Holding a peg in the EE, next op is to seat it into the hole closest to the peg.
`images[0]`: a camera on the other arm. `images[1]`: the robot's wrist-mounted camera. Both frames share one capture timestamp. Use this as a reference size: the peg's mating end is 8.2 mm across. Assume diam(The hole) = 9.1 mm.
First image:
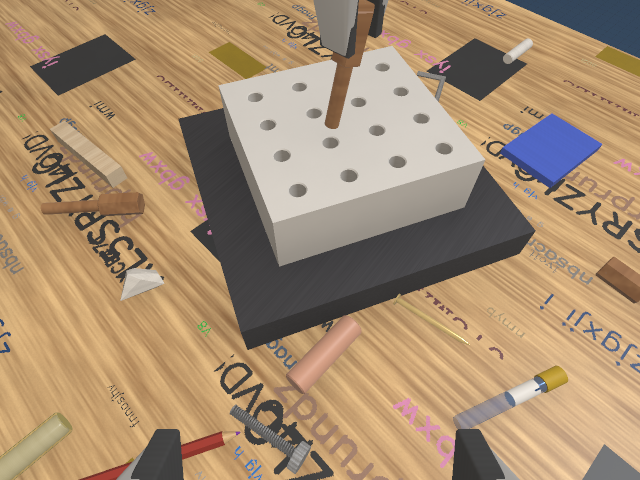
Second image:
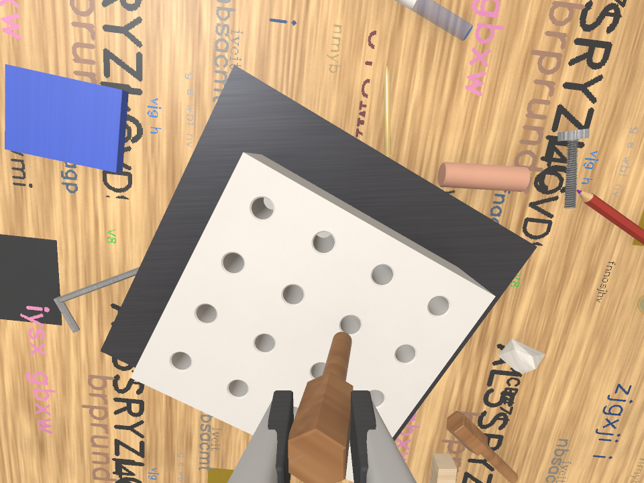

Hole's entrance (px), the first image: x=330, y=142
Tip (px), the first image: x=331, y=124
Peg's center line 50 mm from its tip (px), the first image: x=351, y=38
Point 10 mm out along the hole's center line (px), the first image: x=330, y=128
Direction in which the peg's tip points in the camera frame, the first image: [-0.16, 0.61, 0.78]
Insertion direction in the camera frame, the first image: [0.00, 0.56, 0.83]
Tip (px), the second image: x=342, y=340
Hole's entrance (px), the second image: x=350, y=325
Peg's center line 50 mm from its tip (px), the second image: x=325, y=417
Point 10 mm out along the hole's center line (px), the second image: x=352, y=336
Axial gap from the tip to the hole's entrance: 9 mm
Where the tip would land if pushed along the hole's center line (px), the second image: x=341, y=331
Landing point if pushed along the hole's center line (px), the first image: x=331, y=136

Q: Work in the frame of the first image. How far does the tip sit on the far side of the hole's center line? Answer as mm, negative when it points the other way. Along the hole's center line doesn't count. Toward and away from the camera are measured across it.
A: +5

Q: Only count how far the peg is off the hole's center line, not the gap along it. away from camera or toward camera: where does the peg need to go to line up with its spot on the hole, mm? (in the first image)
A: toward camera, 5 mm

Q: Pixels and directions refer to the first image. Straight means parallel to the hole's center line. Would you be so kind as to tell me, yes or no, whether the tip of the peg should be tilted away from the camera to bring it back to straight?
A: Yes

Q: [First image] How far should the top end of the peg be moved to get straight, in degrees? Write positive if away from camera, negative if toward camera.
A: -4°

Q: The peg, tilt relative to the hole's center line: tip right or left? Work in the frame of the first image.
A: Left

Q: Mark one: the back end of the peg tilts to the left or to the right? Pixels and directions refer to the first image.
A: right

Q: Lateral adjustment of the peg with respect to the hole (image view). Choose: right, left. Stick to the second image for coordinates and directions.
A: Right

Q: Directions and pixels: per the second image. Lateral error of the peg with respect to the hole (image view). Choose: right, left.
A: Left
